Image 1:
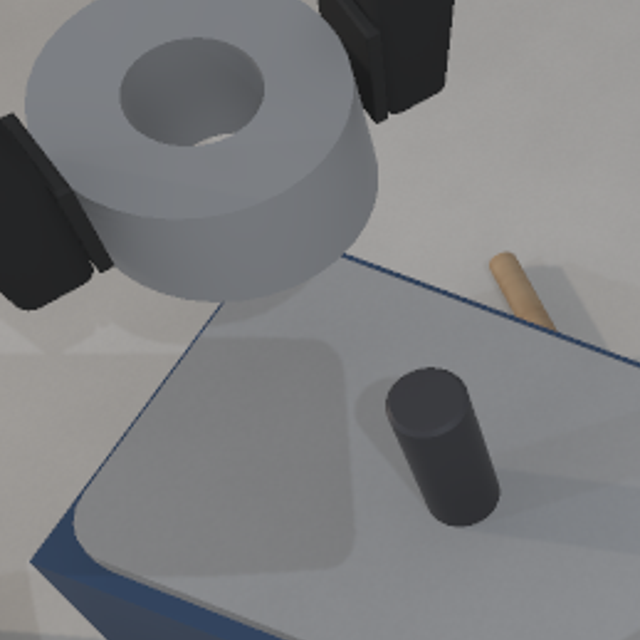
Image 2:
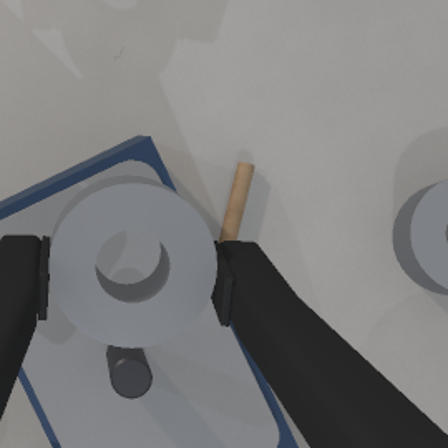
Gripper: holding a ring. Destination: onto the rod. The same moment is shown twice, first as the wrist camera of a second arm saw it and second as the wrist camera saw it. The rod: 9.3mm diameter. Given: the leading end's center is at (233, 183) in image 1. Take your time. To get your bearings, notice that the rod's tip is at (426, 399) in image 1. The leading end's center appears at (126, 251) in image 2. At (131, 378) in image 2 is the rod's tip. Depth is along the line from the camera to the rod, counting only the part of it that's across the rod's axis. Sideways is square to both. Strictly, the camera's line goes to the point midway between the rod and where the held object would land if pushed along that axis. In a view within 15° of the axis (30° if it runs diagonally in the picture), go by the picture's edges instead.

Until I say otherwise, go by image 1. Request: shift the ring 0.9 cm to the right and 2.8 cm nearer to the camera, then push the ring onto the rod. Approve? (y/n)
No. Tilt the ring's back end 4 degrees further from the camera, pivoting on its leading end. Then make that move, and slide it straight on.
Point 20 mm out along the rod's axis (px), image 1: (388, 302)
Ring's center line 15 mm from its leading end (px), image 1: (196, 98)
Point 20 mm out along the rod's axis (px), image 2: (138, 403)
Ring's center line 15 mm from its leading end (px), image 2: (132, 265)
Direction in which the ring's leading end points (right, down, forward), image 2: [0.04, -0.14, 0.99]
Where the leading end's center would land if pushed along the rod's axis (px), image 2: (123, 245)
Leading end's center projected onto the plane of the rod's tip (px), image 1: (265, 248)
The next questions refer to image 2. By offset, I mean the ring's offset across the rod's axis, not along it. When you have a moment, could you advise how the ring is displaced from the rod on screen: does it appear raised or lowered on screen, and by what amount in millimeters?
Raised, 29 mm
